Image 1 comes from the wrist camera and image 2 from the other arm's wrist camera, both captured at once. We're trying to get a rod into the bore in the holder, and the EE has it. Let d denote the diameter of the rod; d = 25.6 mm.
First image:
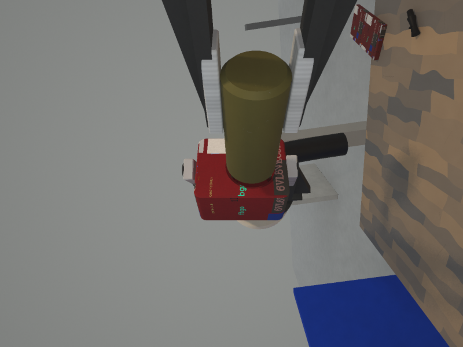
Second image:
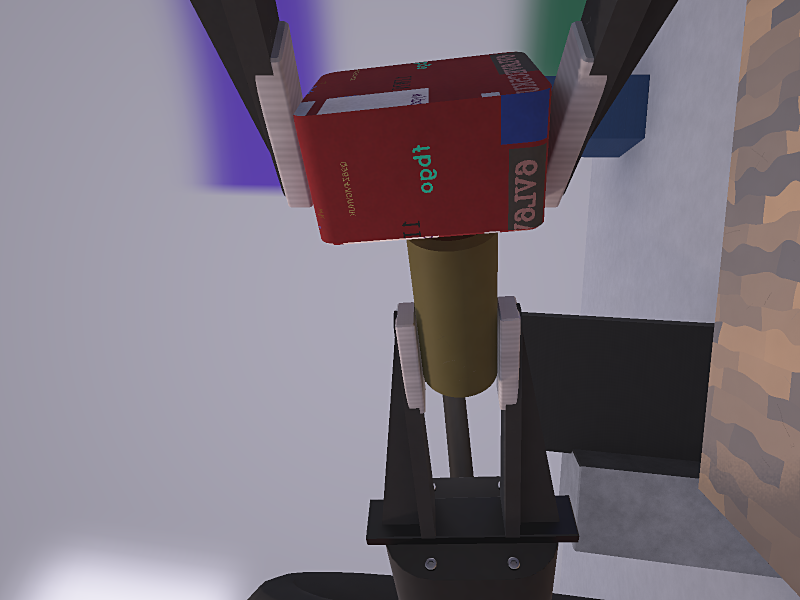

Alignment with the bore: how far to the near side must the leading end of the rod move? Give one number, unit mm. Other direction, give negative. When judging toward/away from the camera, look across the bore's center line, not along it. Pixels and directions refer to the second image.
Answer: 5.3
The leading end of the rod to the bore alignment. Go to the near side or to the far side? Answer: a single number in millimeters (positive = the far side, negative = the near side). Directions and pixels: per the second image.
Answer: -5.3
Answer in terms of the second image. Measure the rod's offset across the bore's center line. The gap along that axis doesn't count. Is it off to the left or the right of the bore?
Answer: left
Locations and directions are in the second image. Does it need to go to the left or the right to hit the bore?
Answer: right
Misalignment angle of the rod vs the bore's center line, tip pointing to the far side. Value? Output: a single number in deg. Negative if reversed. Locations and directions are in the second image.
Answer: -2
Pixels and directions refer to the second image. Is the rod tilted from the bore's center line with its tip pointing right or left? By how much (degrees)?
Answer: 0°
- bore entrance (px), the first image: (252, 165)
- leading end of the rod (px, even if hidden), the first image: (250, 164)
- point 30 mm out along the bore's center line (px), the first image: (254, 129)
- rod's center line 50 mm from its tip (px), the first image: (254, 91)
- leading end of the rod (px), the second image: (450, 220)
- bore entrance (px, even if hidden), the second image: (453, 198)
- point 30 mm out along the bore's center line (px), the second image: (458, 293)
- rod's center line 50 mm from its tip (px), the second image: (458, 352)
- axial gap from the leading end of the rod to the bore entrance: 8.9 mm
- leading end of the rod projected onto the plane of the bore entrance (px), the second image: (448, 190)
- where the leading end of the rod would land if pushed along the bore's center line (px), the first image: (250, 173)
